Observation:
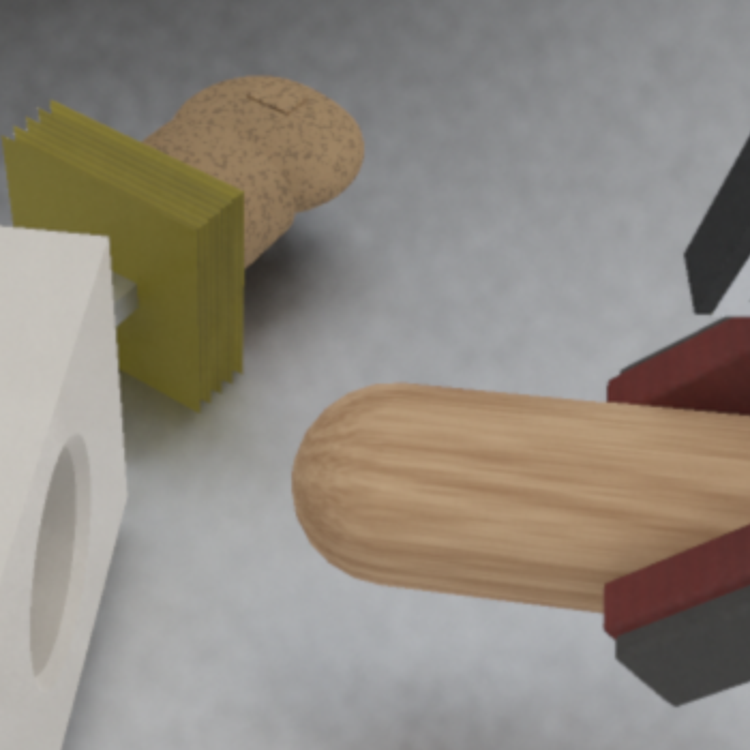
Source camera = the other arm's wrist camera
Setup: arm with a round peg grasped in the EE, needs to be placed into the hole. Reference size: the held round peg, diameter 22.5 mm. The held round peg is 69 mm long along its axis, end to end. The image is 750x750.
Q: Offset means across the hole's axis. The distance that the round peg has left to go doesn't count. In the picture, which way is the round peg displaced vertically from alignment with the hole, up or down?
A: Up
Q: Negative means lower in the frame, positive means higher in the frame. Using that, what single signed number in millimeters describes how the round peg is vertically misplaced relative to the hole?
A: +13 mm
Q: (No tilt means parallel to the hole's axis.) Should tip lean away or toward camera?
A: toward
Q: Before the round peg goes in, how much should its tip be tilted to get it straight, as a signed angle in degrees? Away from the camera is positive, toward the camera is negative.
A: -6°
